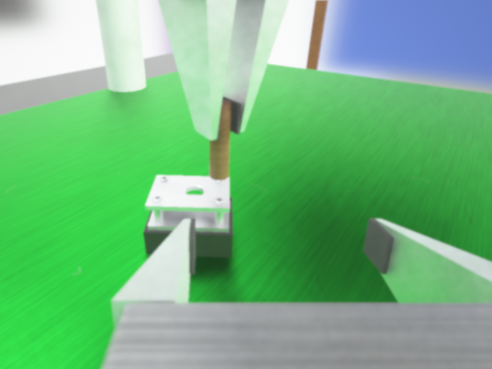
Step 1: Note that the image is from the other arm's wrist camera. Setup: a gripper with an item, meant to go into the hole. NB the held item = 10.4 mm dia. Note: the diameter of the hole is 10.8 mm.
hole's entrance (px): (194, 190)
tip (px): (219, 175)
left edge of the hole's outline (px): (185, 190)
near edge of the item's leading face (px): (219, 180)
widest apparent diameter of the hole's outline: 19 px
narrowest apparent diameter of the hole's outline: 10 px
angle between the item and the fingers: 0 degrees
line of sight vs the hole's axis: 58 degrees
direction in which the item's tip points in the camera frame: [0.00, 0.87, 0.49]
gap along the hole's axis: 11.7 mm
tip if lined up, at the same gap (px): (194, 172)
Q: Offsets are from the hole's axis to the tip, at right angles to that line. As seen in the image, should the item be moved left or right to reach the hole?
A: Left
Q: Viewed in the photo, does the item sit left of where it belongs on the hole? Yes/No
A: No
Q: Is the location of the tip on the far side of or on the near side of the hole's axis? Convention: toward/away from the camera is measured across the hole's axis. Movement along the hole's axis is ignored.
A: near side
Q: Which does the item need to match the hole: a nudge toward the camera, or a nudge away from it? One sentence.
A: It needs a nudge away from the camera.
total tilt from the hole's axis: 0 degrees
